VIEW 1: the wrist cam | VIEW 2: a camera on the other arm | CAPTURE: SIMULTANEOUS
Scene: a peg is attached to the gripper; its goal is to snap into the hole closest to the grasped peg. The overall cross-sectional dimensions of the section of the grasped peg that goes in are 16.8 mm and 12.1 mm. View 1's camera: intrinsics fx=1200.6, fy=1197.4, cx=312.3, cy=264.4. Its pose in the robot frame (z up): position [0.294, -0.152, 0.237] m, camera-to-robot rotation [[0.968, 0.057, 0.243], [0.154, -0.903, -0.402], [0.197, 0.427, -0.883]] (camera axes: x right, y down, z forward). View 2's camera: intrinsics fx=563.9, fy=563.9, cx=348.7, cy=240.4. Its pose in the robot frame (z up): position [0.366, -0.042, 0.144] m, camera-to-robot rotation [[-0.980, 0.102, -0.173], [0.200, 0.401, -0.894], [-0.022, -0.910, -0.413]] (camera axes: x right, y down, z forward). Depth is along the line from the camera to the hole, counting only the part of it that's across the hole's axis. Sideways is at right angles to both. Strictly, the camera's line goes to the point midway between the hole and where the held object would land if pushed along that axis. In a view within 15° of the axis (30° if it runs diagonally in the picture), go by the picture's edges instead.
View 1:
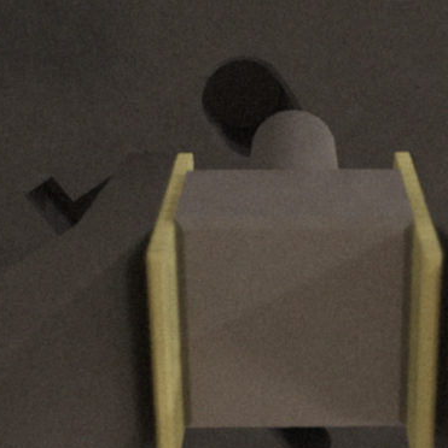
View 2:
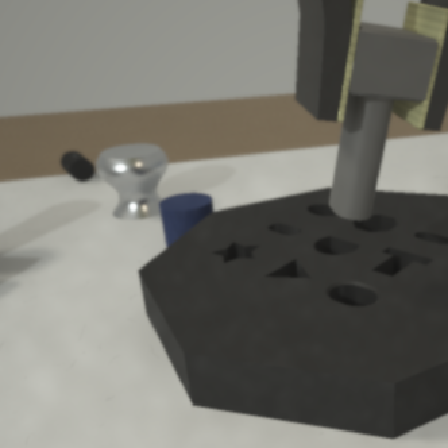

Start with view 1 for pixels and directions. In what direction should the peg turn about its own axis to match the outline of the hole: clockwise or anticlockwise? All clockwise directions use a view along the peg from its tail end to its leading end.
anticlockwise
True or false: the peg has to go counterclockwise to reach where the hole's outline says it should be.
True.
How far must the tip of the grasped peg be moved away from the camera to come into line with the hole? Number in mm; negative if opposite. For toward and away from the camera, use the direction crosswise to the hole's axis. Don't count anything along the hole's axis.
1.5
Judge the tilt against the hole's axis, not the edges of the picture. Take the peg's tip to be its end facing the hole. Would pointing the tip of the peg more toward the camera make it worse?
No
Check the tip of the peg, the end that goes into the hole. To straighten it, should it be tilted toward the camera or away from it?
Toward the camera
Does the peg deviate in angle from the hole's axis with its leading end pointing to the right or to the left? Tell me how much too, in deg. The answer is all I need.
8° right
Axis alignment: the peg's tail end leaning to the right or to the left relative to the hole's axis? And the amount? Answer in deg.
8° left
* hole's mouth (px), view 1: (250,111)
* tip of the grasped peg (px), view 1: (293,166)
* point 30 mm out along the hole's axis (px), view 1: (281,175)
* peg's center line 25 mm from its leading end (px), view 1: (294,225)
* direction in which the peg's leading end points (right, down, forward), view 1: [-0.02, -0.37, 0.93]
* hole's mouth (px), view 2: (353,293)
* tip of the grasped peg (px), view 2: (349,209)
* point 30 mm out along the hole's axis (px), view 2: (351,213)
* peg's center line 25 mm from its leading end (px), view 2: (363,134)
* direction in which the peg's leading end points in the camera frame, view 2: [-0.17, 0.90, 0.41]
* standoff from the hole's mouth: 32.4 mm
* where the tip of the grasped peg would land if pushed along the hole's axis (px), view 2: (351,296)
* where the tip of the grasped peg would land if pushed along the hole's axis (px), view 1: (258,98)
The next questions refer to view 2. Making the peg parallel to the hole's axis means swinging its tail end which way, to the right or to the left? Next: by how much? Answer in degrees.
11° left
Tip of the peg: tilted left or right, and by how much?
Left by 11°
